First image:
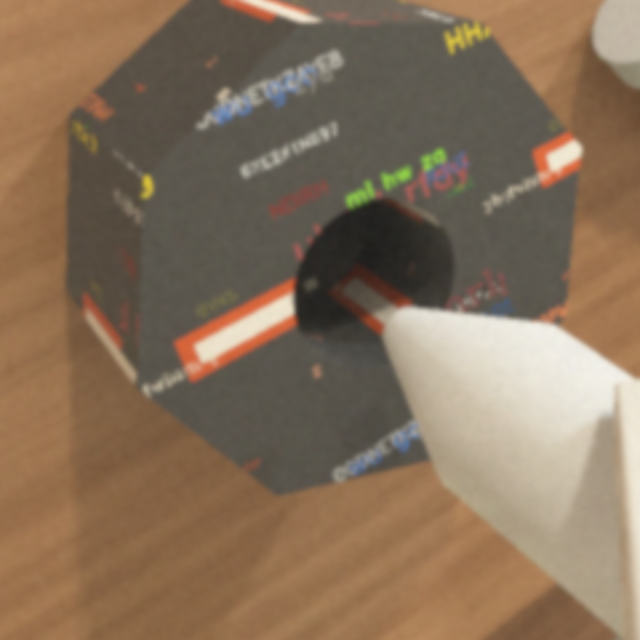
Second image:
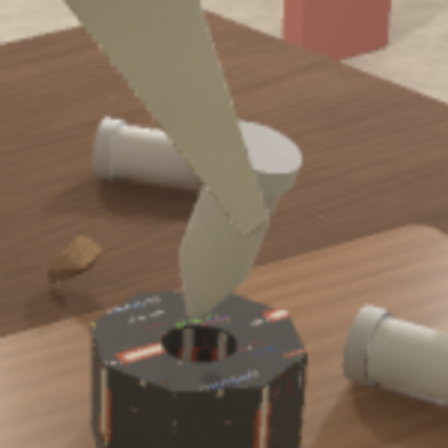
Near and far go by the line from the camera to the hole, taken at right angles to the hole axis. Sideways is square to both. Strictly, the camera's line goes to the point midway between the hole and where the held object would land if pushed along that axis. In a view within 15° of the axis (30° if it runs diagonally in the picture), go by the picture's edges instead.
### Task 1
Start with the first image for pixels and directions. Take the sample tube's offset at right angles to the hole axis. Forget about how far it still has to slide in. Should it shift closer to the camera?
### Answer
No
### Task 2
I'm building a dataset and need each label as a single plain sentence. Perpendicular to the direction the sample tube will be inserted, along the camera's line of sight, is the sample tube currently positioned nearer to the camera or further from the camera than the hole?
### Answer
It is positioned nearer to the camera.
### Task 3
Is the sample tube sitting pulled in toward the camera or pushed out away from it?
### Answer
Pulled in toward the camera, 0.7 mm.
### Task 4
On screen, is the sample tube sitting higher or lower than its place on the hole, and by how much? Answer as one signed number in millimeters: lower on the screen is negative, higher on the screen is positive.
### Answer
-2.8 mm
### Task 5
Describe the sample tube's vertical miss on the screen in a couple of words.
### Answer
Too far down
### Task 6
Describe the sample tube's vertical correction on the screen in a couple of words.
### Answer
Move it up
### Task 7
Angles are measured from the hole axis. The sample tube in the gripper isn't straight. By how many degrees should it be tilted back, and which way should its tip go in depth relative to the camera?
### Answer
17°, tip away from the camera
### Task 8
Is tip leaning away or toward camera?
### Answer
toward
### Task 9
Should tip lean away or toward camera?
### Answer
away
